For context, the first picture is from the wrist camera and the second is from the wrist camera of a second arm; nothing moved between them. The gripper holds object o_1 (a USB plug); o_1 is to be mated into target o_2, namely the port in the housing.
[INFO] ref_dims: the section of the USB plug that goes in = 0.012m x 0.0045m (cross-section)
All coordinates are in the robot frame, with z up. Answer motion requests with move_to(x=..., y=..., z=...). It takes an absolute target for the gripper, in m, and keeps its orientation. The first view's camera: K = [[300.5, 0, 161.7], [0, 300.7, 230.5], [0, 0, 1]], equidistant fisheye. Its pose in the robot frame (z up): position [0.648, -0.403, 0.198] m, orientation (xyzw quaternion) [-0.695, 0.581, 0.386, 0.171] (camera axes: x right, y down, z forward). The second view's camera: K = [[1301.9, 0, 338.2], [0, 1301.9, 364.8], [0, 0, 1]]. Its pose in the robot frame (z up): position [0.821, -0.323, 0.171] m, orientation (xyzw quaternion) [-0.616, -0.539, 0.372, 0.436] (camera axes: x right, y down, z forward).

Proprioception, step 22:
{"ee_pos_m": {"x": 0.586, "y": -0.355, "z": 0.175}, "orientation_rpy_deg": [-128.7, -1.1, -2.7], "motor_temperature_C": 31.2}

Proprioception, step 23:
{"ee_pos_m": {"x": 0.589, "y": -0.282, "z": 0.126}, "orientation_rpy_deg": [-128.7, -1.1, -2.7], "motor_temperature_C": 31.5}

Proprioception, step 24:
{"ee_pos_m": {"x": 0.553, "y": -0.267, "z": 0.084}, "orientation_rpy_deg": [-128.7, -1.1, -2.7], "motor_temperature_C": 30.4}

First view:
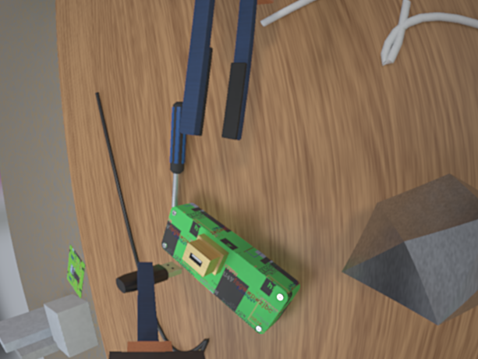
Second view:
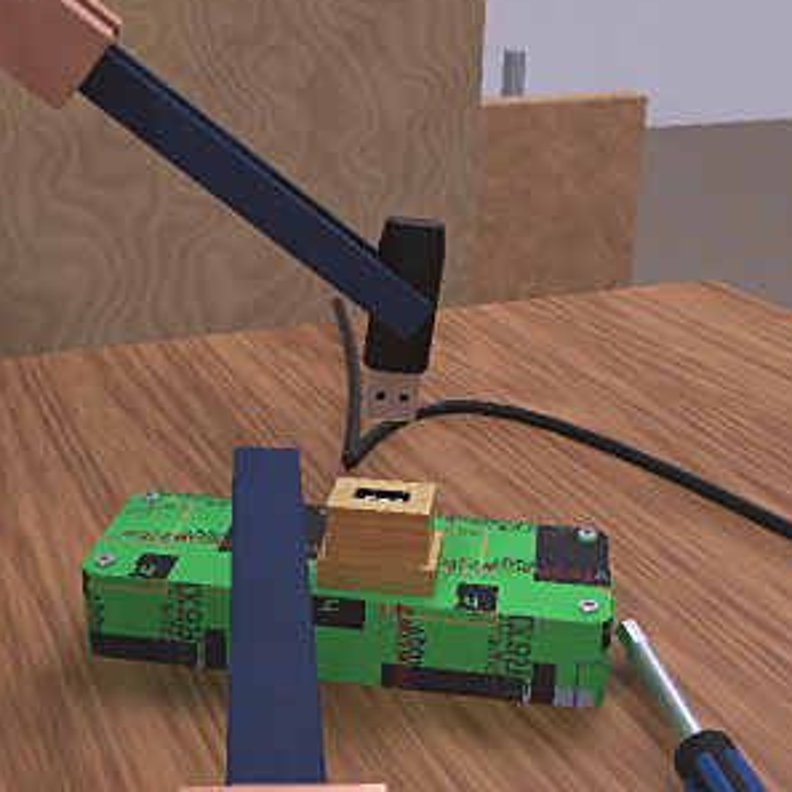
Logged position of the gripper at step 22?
{"x": 0.586, "y": -0.355, "z": 0.175}
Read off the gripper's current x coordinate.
0.553 m
